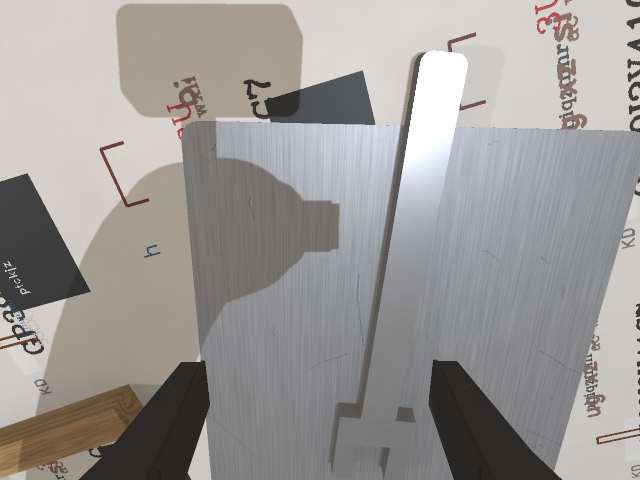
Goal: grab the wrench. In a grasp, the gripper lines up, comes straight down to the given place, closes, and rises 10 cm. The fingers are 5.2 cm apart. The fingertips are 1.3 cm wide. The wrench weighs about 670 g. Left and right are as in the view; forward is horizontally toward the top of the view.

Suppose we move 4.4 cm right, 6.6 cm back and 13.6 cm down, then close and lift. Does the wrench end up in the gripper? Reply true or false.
true

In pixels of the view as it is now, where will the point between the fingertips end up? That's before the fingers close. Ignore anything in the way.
(394, 320)

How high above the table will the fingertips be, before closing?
0.8 cm

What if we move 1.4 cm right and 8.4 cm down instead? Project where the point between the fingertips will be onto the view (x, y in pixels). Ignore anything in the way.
(352, 249)

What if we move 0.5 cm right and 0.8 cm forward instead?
(342, 351)
